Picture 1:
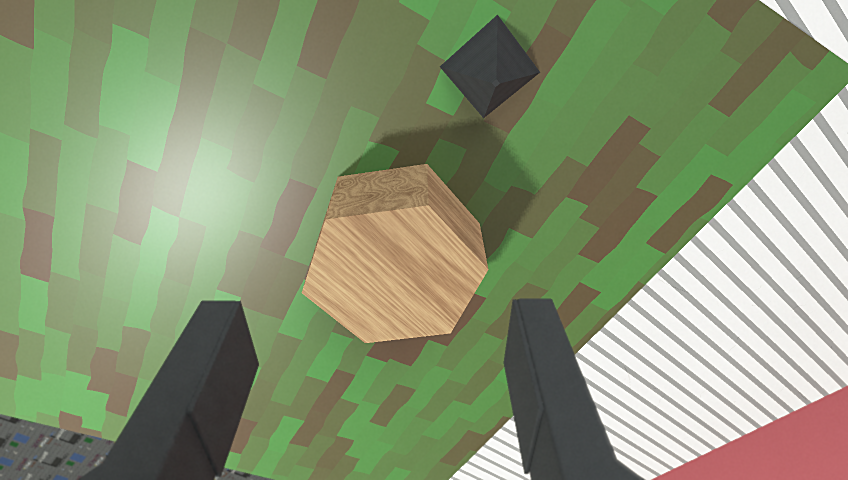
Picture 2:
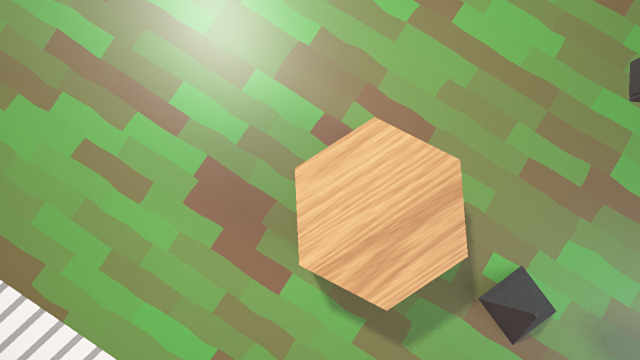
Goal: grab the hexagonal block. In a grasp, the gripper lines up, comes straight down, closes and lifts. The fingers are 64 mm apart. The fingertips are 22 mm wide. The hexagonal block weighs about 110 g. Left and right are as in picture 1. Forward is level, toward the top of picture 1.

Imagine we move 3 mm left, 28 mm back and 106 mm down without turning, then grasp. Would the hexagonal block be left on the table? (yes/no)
yes

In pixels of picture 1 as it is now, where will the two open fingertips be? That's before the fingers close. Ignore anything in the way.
(320, 206) and (459, 206)

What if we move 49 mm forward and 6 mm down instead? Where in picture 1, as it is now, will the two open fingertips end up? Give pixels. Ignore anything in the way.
(208, 138) and (528, 138)

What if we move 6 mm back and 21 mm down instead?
(274, 294) and (495, 293)

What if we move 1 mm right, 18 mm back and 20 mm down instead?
(283, 325) and (493, 324)

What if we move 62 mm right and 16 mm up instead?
(507, 383) and (791, 381)

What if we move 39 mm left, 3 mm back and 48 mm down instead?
(177, 234) and (369, 233)

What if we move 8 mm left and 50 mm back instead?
(259, 449) and (466, 447)

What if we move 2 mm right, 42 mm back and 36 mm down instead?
(309, 342) and (486, 341)
